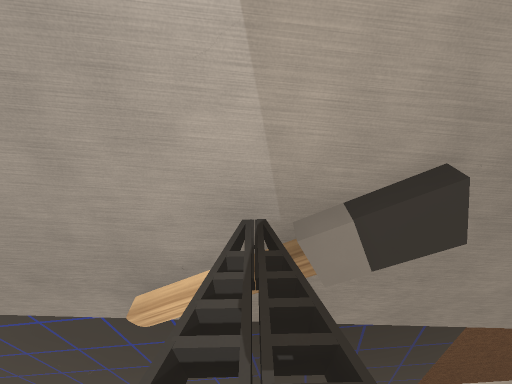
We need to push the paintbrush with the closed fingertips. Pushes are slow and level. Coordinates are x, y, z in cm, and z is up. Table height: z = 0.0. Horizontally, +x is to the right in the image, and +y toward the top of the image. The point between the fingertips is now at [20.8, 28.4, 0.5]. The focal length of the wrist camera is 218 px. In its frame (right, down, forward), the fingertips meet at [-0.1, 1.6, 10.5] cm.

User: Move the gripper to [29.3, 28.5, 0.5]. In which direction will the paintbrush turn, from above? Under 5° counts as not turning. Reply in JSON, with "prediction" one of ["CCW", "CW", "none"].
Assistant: {"prediction": "CW"}
